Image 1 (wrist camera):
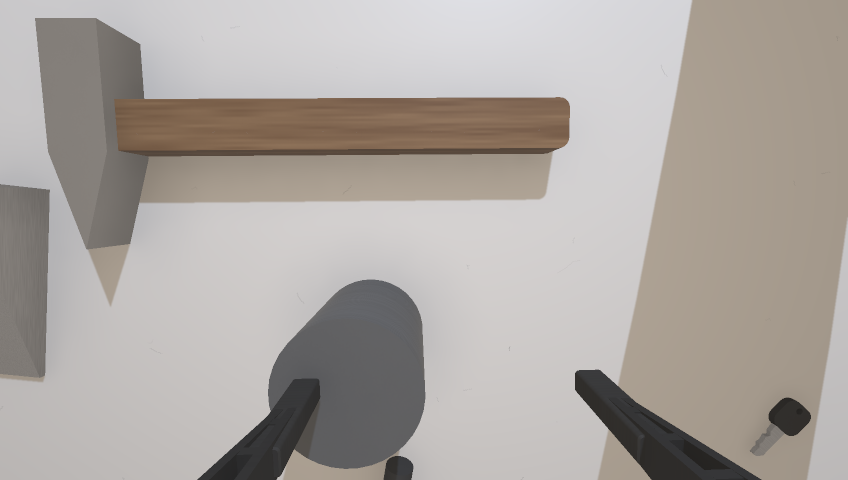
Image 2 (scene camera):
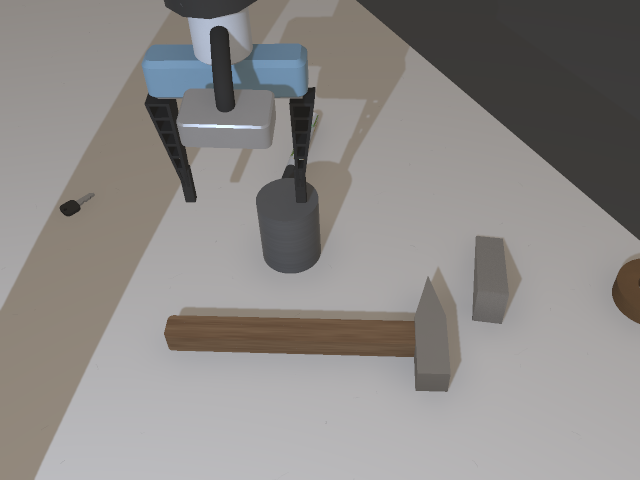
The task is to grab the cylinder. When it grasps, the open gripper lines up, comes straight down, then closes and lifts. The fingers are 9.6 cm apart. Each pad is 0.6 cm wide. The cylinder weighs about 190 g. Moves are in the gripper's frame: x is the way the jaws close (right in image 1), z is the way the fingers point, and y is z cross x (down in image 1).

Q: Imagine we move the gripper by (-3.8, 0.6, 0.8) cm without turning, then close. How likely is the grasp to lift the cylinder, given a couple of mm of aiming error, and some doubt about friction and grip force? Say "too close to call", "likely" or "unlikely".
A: likely

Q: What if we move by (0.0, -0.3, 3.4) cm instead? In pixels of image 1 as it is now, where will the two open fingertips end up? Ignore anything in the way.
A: (339, 346) and (543, 340)

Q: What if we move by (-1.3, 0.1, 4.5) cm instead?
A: (318, 347) and (510, 341)

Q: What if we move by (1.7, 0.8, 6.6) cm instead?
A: (381, 343) and (554, 338)

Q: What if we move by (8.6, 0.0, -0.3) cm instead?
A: (550, 385) and (804, 377)
